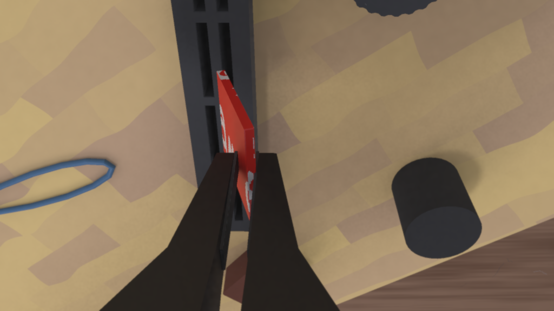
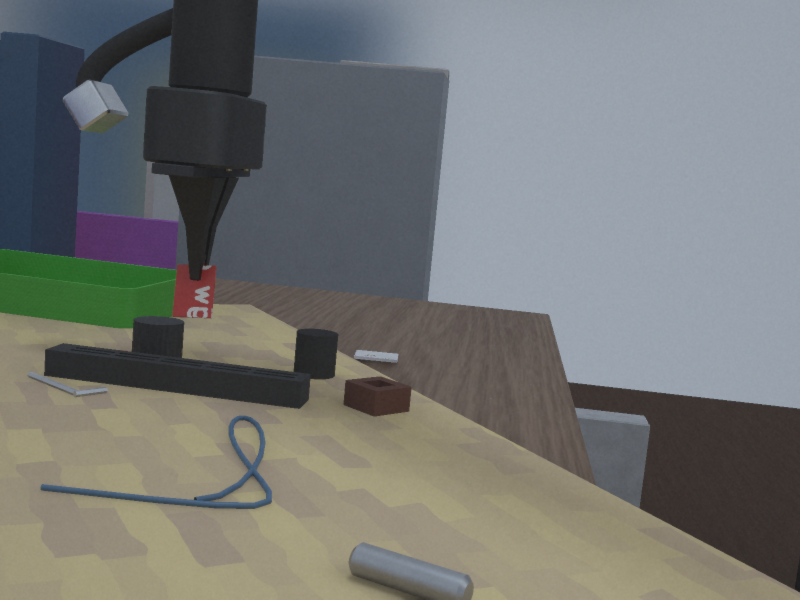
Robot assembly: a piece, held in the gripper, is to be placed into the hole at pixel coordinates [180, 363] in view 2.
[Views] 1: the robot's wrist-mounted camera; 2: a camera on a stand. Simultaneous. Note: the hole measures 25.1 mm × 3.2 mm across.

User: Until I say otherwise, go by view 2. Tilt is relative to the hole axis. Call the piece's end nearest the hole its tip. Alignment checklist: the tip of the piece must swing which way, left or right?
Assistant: right
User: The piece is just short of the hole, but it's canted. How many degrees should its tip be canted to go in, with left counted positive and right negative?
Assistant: -2°
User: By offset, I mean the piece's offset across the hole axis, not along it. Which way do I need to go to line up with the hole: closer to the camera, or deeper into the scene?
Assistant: Closer to the camera.
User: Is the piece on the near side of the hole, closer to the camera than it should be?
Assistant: No
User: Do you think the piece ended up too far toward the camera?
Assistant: No
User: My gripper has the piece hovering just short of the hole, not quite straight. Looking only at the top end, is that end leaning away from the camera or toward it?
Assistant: Away from the camera.
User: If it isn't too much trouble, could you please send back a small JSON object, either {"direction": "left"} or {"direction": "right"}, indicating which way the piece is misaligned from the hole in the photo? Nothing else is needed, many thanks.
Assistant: {"direction": "right"}
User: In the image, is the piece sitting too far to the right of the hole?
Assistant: Yes
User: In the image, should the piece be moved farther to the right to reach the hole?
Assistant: No
